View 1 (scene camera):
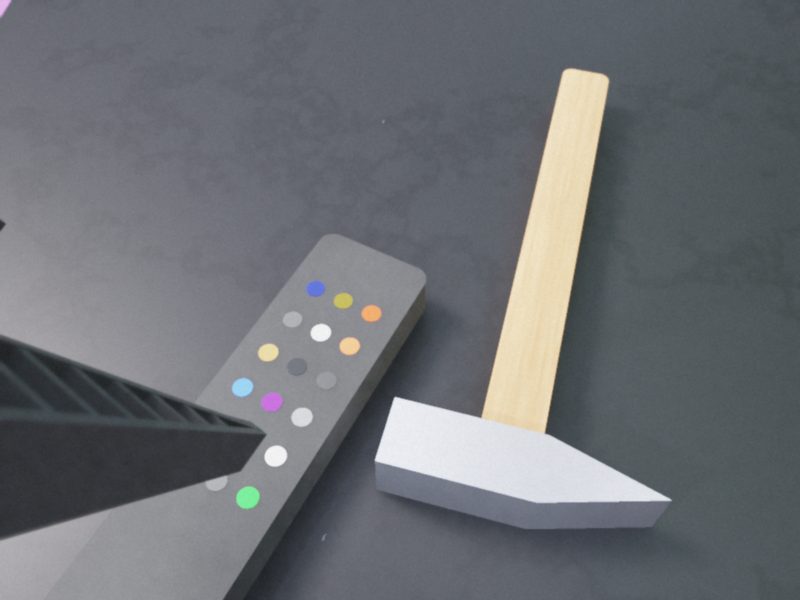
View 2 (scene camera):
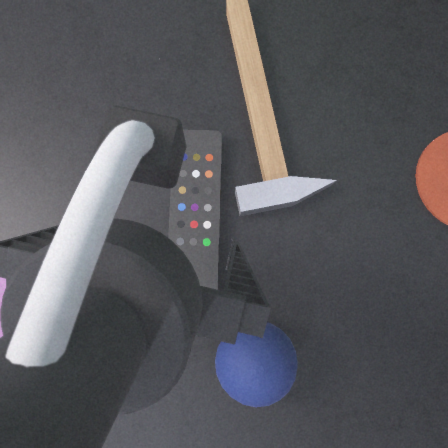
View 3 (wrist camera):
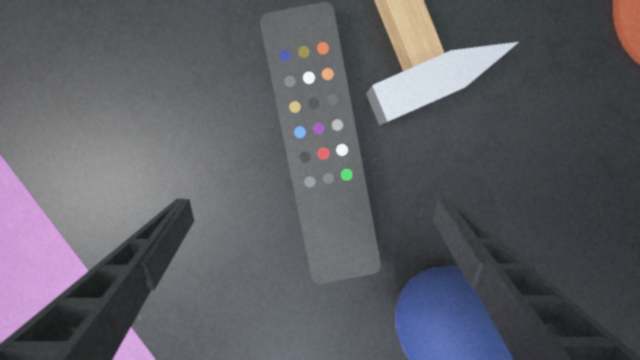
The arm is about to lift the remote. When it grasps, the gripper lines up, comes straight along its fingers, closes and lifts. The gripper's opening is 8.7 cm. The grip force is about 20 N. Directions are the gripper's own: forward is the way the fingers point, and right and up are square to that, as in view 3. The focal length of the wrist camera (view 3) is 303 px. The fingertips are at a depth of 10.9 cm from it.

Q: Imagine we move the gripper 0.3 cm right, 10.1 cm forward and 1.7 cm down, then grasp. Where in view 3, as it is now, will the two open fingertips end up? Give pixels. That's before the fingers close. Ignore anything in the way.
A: (254, 145) and (383, 145)

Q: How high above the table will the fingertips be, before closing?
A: 0.6 cm

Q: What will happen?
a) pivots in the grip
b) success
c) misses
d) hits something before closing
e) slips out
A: b

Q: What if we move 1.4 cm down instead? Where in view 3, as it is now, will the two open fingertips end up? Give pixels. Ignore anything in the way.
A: (199, 240) and (427, 239)

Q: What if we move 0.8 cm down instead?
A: (196, 227) and (430, 227)

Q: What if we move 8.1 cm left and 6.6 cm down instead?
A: (40, 329) and (232, 327)

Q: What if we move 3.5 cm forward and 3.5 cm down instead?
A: (229, 227) and (398, 226)

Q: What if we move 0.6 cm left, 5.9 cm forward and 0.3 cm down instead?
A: (220, 152) and (384, 152)

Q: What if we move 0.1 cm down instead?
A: (192, 211) and (434, 210)

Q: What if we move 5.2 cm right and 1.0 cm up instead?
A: (338, 184) and (588, 184)
